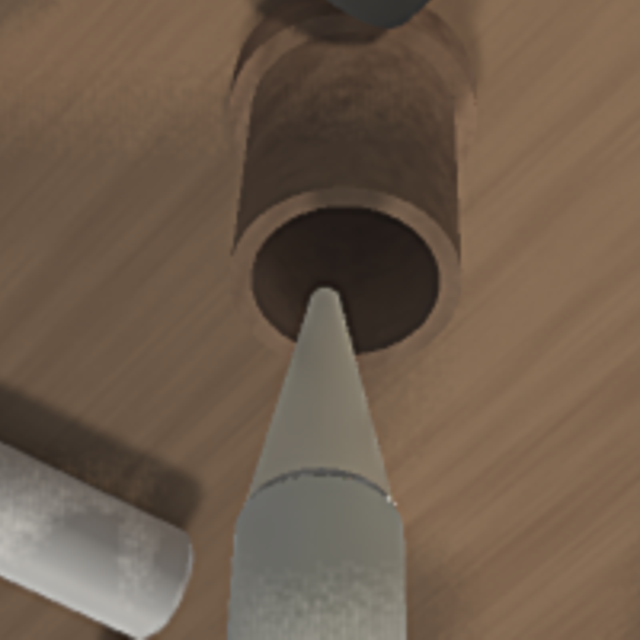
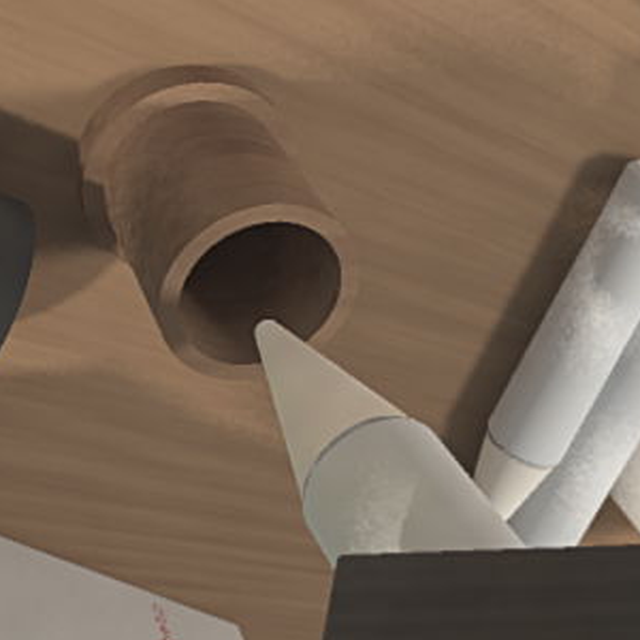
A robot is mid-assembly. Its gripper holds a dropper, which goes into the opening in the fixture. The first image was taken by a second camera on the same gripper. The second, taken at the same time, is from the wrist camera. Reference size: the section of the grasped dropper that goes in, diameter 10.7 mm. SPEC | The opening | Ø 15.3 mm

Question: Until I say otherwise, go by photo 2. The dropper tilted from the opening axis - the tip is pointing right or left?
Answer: Left
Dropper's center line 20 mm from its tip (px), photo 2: (358, 460)
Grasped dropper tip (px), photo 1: (325, 298)
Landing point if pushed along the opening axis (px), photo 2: (255, 311)
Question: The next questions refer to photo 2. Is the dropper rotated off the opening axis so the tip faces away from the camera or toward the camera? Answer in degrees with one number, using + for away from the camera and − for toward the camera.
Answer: 0.4
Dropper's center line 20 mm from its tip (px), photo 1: (320, 501)
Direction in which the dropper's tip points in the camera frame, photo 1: [-0.02, -0.50, 0.86]
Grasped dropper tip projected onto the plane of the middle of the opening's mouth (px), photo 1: (326, 272)
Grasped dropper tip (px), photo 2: (266, 330)
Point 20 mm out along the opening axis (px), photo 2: (341, 426)
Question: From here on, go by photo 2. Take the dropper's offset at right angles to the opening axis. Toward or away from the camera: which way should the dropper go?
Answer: Toward the camera
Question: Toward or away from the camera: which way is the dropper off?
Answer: Away from the camera
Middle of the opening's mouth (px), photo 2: (262, 294)
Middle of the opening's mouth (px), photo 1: (345, 282)
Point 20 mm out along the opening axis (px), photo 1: (337, 466)
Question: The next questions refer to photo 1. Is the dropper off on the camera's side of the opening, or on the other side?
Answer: the camera's side
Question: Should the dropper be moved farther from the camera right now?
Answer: Yes
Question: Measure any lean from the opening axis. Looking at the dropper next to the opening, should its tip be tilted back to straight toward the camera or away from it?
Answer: Its tip should be tilted back away from the camera.
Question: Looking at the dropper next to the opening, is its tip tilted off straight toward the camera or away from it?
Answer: Its tip is tilted off toward the camera.
